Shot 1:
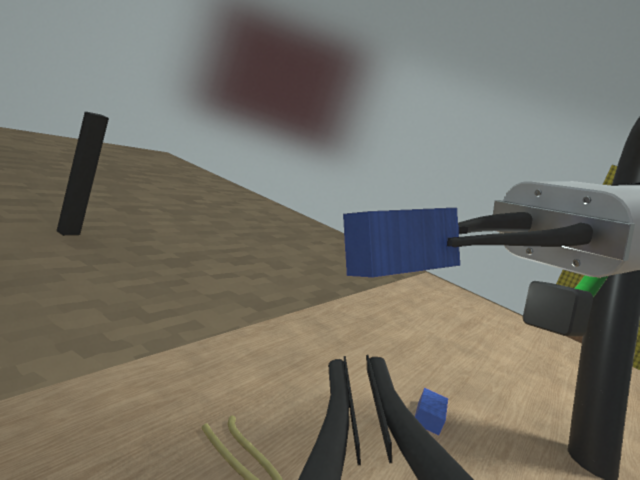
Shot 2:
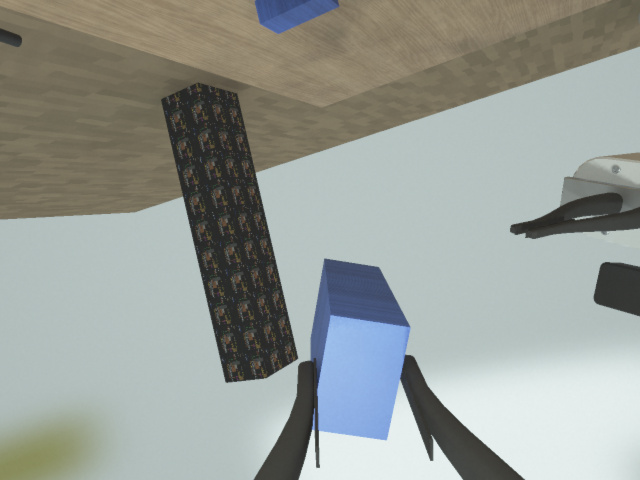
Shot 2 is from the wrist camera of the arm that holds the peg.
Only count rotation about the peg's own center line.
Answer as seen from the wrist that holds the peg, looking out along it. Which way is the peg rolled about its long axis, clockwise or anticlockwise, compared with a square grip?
clockwise
